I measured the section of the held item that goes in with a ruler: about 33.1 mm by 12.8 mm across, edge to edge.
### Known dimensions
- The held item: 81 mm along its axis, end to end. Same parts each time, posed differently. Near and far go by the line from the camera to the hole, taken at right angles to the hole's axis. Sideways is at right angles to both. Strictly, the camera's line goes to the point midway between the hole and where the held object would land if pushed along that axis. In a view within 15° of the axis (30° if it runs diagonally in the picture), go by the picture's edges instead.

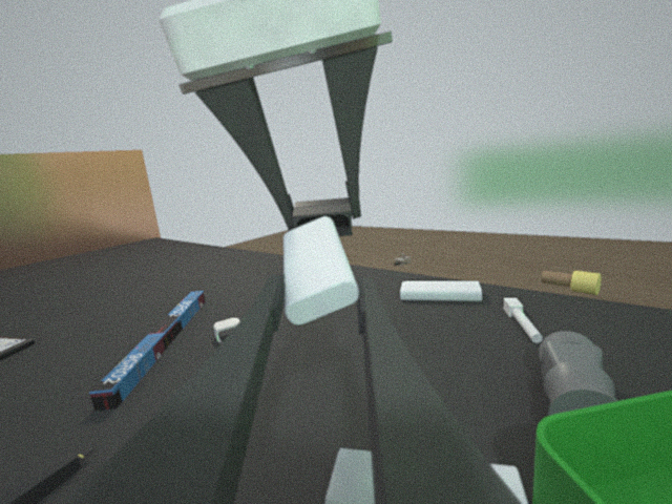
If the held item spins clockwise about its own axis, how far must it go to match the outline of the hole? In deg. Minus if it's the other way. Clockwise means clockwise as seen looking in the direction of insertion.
17

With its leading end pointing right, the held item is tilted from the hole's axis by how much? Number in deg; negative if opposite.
-6

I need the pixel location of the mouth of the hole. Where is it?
(323, 225)

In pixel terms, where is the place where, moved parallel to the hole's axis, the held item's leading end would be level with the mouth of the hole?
(309, 227)

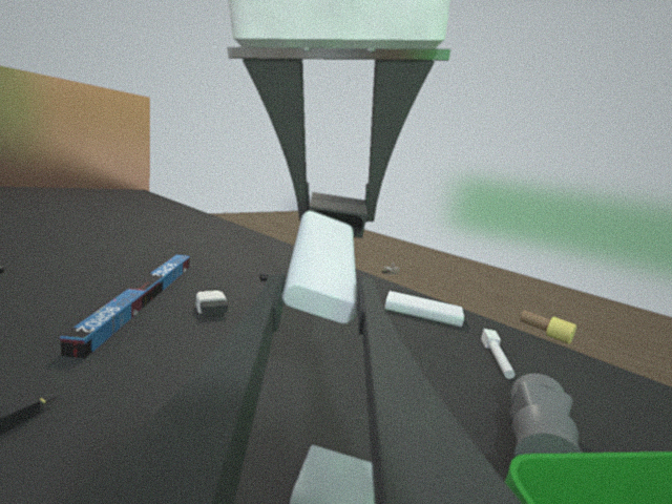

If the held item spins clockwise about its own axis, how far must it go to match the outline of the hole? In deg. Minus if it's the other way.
-13

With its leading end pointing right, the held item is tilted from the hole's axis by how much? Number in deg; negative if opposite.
0

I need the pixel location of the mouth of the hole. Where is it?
(336, 222)

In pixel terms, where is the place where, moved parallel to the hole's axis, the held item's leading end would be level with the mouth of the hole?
(327, 221)

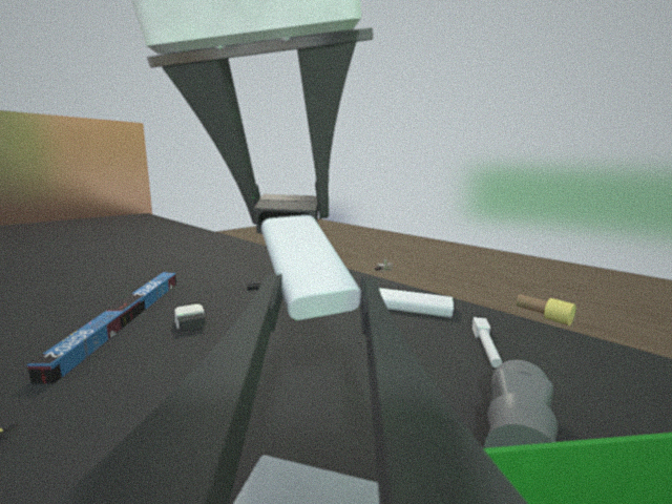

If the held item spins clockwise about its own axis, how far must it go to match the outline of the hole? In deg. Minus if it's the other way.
0

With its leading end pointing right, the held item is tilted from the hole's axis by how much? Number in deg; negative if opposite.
-18

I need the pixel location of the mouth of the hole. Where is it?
(285, 222)

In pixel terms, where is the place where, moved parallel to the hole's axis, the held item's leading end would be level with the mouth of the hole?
(290, 222)

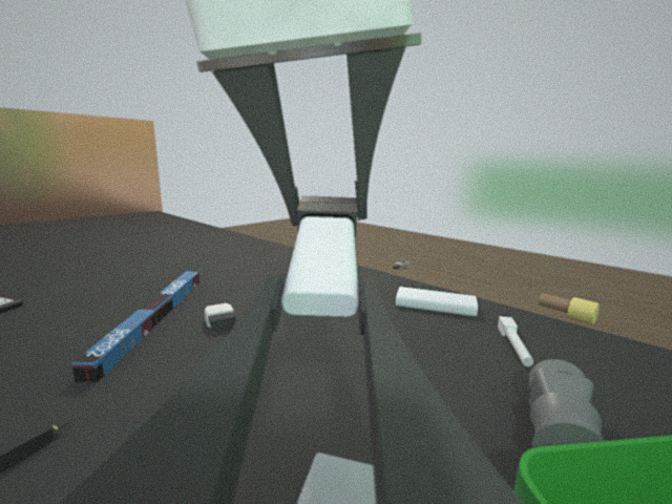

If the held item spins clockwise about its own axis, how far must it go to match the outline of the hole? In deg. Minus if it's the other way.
0

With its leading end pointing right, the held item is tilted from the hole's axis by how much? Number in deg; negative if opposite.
0

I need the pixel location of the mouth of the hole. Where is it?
(327, 224)

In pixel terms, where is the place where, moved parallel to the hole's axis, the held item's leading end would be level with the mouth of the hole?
(327, 224)

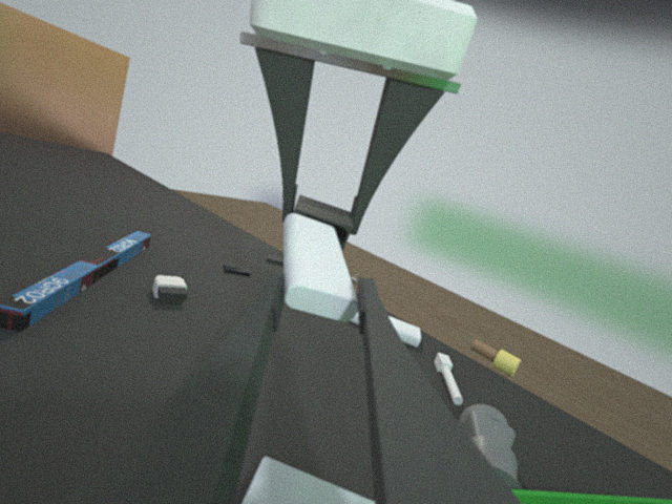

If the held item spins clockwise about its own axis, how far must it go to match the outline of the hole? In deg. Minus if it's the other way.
-4

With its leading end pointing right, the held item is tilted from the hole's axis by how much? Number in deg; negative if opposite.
-7

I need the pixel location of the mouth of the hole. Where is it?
(320, 230)

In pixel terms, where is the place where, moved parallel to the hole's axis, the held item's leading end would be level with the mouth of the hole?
(309, 226)

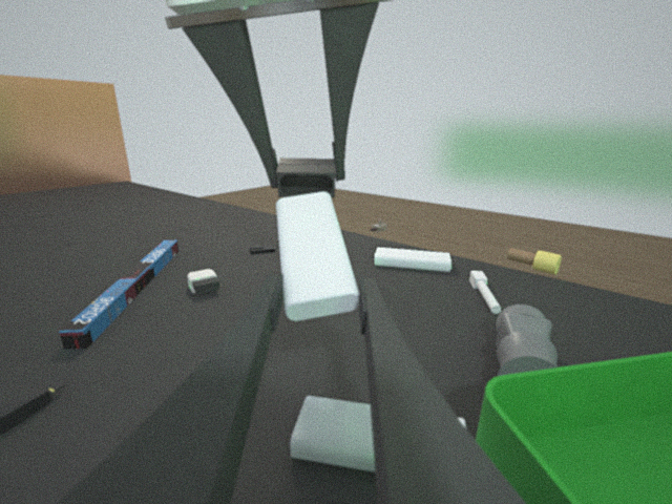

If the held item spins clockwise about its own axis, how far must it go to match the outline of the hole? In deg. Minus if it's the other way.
7

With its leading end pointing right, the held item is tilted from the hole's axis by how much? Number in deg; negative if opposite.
-7

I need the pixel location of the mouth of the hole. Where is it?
(306, 185)

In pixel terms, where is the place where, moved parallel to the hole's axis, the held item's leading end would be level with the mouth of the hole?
(304, 187)

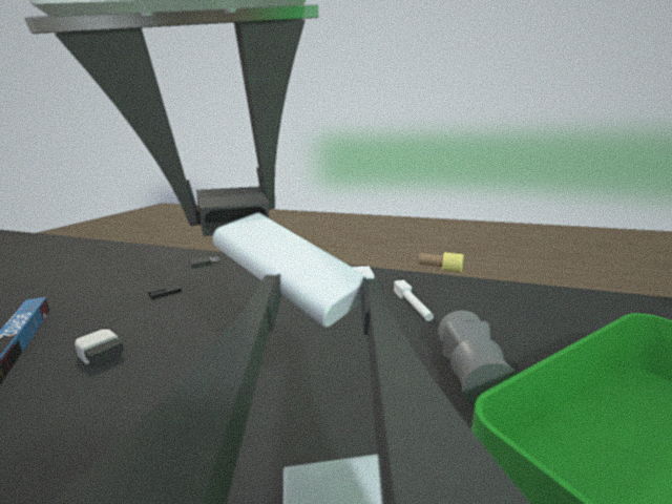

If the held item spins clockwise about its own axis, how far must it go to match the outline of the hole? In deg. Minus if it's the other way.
3

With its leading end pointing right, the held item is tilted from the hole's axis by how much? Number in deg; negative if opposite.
-24

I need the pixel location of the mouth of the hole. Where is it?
(236, 219)

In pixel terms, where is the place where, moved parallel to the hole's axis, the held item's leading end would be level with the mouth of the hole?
(237, 224)

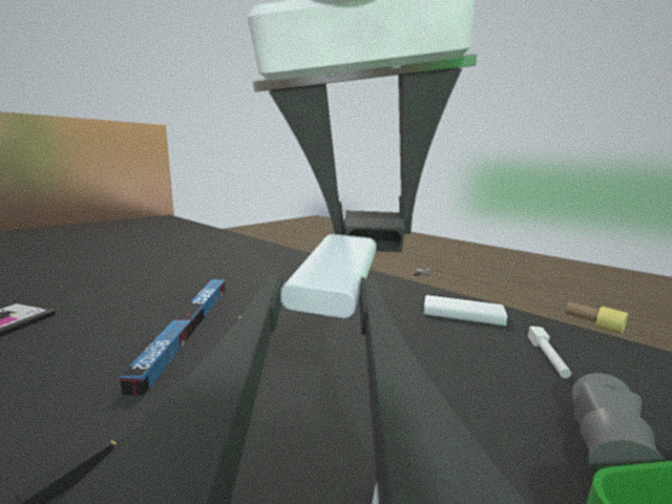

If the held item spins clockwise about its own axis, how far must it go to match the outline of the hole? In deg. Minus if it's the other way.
0

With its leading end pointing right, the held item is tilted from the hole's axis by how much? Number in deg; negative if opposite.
10

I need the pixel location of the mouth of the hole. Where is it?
(374, 239)

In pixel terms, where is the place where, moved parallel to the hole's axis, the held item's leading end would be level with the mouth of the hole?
(349, 241)
